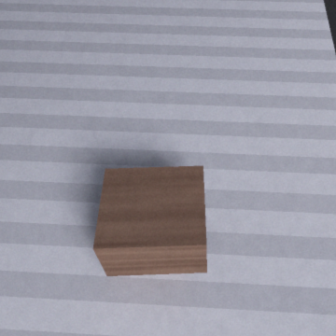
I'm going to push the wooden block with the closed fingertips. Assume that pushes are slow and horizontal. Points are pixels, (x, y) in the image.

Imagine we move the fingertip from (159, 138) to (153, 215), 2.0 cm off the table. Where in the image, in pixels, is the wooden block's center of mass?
(155, 220)

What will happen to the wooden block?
It slides along with almost no turn.
